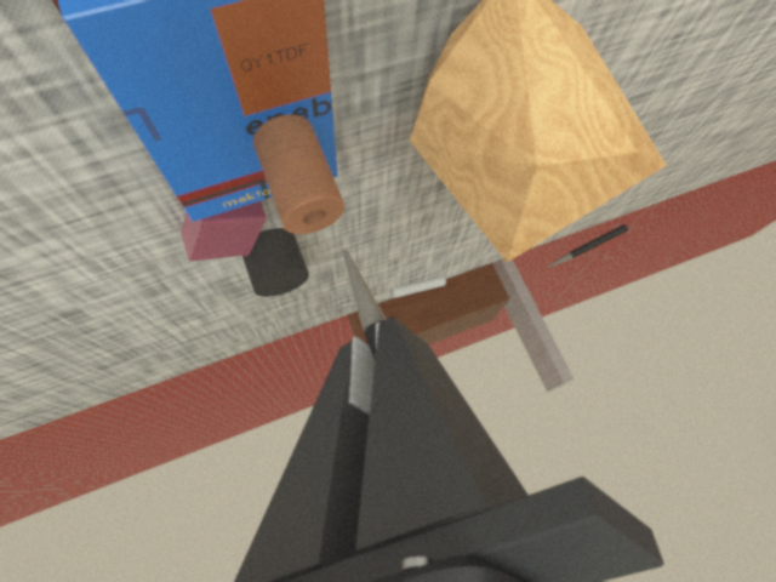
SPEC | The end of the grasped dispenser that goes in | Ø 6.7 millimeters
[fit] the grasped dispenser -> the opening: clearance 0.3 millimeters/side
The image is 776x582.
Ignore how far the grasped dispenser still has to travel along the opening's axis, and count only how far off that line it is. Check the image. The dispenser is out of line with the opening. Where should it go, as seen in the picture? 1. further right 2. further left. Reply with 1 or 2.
2

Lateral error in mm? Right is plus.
4.4 mm

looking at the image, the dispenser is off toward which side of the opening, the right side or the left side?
the right side

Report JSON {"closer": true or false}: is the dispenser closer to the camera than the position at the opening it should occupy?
{"closer": true}
